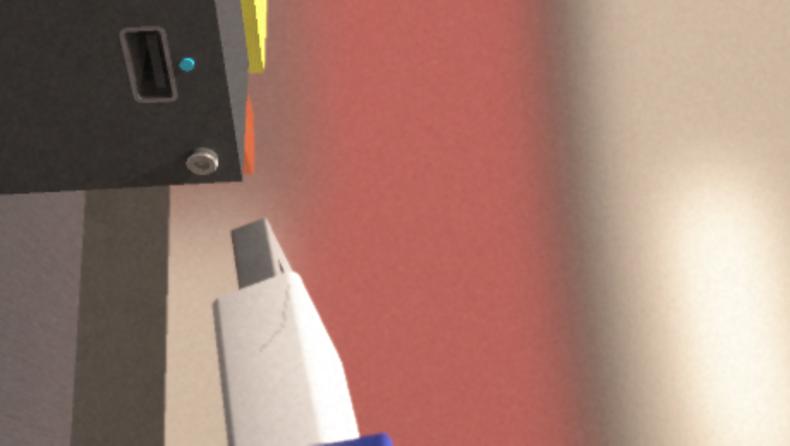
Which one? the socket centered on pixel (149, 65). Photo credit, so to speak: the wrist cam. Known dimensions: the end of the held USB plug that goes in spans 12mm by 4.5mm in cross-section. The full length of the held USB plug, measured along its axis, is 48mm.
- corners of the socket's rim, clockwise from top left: (123, 31), (160, 29), (173, 97), (139, 99)
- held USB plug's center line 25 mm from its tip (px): (296, 431)
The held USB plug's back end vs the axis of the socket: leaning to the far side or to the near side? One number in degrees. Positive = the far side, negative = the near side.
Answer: -8
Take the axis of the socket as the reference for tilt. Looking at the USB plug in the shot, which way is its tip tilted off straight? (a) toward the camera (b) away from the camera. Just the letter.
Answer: b
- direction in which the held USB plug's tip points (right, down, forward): [-0.17, -0.51, 0.84]
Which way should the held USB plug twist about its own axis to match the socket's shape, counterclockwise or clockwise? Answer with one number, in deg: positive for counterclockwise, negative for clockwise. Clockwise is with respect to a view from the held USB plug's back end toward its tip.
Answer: -14
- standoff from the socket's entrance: 29 mm
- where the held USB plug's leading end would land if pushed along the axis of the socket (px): (269, 92)
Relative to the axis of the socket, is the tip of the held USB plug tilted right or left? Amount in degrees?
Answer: left, 8°
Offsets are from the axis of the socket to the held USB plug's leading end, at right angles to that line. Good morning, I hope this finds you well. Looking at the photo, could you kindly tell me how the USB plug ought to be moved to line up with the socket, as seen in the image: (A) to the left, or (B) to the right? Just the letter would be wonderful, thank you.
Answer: A
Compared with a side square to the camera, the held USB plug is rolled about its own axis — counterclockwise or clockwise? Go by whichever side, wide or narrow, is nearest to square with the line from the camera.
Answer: counterclockwise
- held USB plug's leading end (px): (264, 256)
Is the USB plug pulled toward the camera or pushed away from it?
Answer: pushed
